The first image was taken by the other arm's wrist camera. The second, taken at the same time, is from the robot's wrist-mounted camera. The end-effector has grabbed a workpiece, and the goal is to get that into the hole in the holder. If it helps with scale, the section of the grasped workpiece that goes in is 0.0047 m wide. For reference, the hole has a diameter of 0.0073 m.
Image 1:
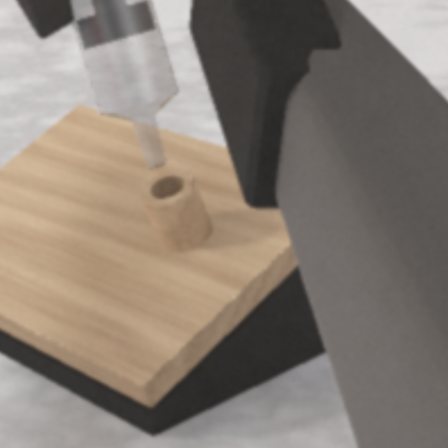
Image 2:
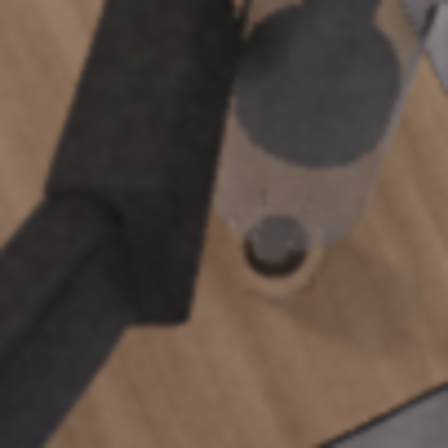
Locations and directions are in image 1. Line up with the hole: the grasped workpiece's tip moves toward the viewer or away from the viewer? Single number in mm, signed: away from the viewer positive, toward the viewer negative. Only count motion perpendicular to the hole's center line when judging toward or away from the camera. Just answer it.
0.5
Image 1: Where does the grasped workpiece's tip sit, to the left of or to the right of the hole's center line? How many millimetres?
0.2 mm left
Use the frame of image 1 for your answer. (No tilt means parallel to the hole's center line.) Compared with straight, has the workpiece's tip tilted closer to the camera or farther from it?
Closer to the camera.
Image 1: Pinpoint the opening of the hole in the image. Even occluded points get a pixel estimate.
(167, 187)
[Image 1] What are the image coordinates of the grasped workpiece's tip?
(157, 166)
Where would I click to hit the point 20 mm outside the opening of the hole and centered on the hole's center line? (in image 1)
(135, 106)
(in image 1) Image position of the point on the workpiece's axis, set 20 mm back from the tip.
(128, 68)
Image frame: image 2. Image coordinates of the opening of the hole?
(275, 247)
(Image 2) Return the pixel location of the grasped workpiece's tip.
(271, 247)
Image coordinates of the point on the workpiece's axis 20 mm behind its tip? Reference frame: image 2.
(301, 140)
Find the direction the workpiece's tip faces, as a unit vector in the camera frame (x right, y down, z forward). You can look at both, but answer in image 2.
[-0.27, 0.63, 0.73]
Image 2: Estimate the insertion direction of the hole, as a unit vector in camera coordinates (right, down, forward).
[-0.13, 0.23, 0.97]
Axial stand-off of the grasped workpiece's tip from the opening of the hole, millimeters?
5.7 mm
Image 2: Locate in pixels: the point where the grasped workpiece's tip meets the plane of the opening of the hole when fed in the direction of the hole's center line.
(273, 251)
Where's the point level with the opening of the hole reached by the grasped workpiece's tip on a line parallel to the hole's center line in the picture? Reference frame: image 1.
(166, 189)
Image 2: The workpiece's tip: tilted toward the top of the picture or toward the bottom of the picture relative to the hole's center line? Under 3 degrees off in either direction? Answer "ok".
Down
